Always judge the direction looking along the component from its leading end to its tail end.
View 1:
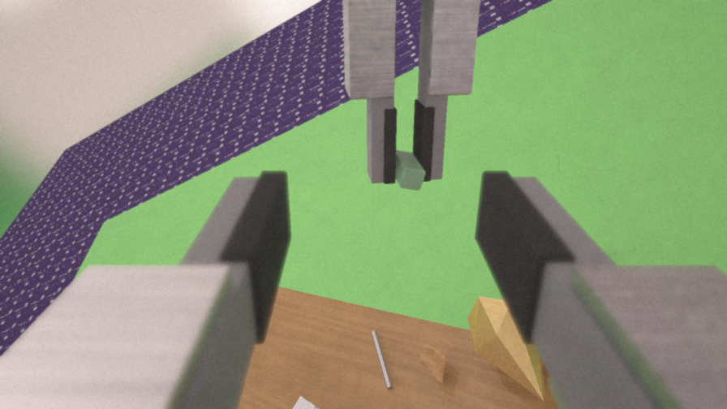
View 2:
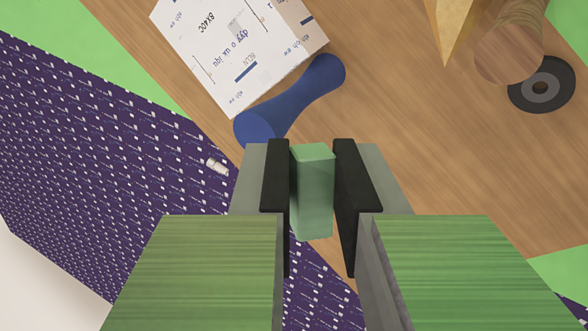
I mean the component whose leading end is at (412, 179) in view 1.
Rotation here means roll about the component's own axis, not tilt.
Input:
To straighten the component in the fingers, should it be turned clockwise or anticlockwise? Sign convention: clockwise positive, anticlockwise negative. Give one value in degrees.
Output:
-13
